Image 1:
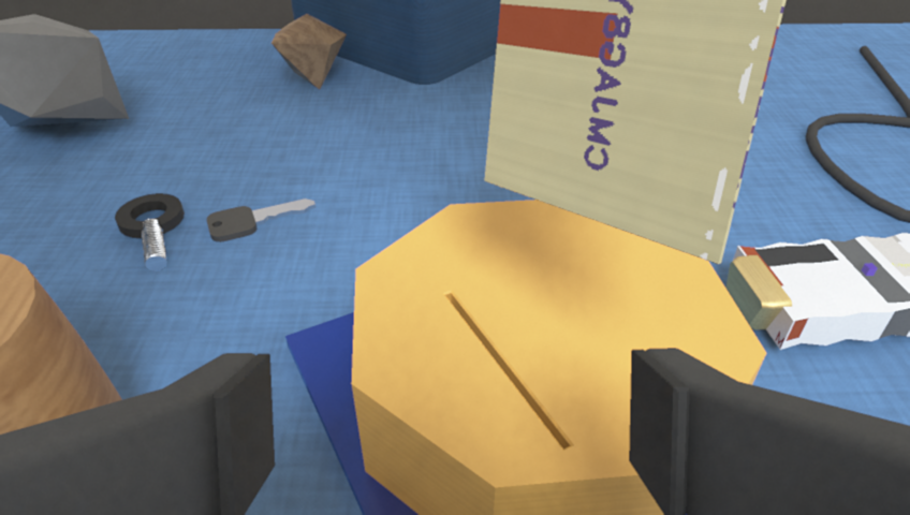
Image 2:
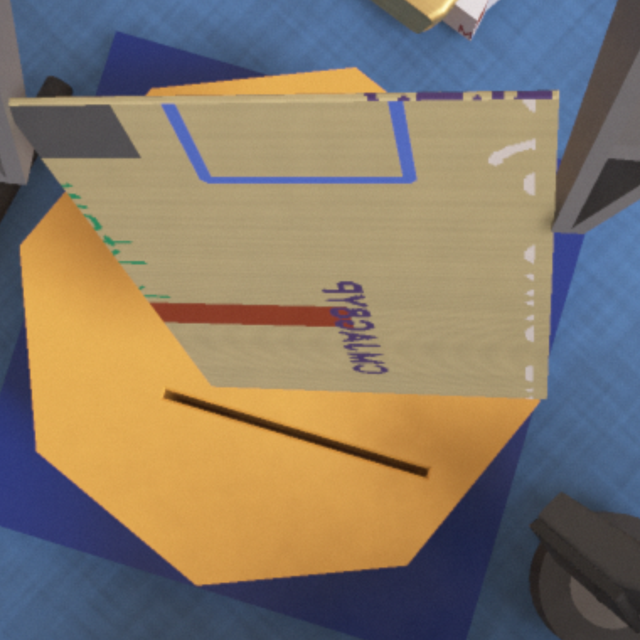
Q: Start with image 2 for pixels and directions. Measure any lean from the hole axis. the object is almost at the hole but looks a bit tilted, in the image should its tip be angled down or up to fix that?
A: its tip should be angled up.
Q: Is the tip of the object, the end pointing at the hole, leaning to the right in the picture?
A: Yes
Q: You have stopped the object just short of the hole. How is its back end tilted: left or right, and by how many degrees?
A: Left, 9.0°
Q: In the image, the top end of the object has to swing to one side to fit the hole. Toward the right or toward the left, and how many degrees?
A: Toward the right, 9.0°
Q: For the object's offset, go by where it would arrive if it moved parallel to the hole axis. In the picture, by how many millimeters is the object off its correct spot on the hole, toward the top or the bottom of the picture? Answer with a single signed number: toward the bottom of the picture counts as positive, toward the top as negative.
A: -5.2 mm
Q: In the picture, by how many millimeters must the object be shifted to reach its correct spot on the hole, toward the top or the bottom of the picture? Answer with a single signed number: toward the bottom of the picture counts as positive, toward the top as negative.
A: +5.2 mm
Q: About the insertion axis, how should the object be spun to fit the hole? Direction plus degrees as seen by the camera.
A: CW 12.7°
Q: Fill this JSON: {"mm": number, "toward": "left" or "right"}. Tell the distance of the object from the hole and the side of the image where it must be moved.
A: {"mm": 13.9, "toward": "left"}
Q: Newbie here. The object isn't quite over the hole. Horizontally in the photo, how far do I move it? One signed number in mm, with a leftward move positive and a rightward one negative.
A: +13.9 mm
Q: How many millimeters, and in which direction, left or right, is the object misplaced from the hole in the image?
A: 13.9 mm, right
